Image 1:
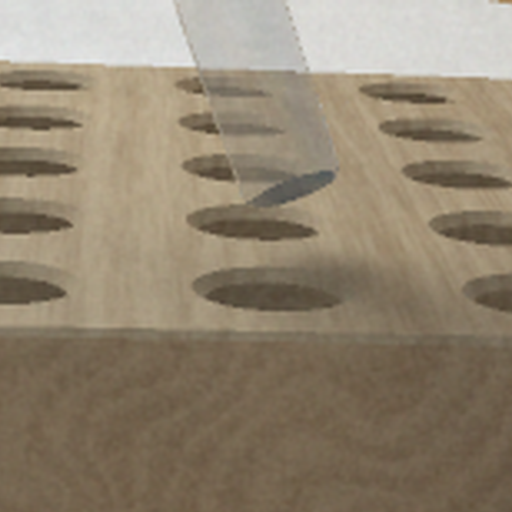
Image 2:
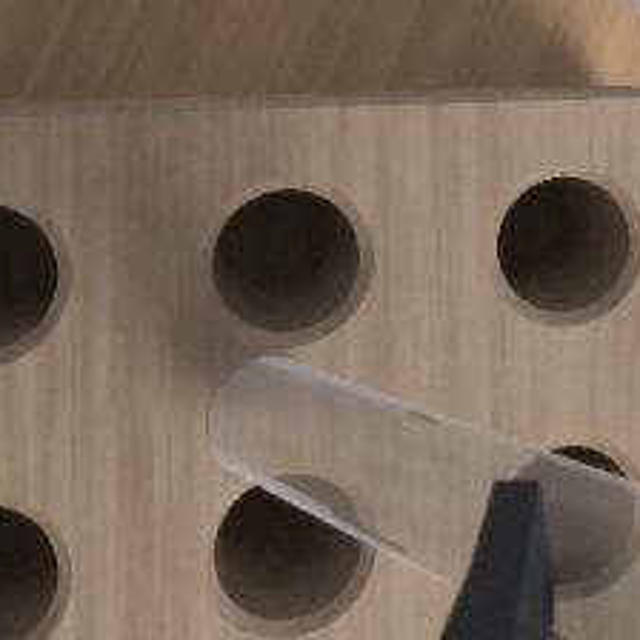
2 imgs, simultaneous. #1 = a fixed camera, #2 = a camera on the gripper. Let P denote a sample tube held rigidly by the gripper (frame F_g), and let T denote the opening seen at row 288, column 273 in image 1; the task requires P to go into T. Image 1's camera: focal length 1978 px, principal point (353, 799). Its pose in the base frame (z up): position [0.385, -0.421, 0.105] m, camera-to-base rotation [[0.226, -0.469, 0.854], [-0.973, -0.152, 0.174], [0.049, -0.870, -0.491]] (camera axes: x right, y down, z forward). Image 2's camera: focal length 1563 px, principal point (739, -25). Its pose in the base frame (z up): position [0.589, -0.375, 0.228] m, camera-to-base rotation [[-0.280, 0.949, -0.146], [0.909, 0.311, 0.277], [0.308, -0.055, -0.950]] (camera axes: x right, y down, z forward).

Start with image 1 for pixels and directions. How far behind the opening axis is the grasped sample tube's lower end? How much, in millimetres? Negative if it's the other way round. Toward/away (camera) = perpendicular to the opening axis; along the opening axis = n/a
+15.2
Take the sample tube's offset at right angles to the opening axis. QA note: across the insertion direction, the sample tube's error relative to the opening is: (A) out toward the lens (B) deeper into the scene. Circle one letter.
B
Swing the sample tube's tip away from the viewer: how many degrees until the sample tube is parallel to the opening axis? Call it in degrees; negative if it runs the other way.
-1
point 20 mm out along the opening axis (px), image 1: (278, 109)
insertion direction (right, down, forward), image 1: [-0.05, 0.87, 0.49]
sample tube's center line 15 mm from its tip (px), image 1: (251, 66)
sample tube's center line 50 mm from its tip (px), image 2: (498, 518)
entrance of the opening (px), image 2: (287, 262)
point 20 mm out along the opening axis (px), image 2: (293, 285)
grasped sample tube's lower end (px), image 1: (293, 189)
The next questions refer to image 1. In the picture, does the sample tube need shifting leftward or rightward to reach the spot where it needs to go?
It needs shifting leftward.
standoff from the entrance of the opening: 8.0 mm
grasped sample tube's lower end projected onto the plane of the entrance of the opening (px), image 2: (259, 399)
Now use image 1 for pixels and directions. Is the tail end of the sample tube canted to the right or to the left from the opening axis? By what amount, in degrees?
left, 21 degrees
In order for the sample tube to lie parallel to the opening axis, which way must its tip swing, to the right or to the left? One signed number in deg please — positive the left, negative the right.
+21
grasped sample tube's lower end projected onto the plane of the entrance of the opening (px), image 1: (291, 255)
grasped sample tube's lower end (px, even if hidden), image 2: (260, 414)
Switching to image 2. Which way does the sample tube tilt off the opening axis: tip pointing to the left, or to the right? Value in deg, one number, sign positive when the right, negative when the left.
-21
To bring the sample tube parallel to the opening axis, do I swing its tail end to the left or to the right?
left
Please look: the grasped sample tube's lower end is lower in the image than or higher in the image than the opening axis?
lower
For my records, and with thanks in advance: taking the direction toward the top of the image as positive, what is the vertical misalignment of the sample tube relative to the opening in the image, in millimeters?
-15.1 mm
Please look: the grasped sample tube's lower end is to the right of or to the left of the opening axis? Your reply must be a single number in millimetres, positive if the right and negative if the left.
-2.8
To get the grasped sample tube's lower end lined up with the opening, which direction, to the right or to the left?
right
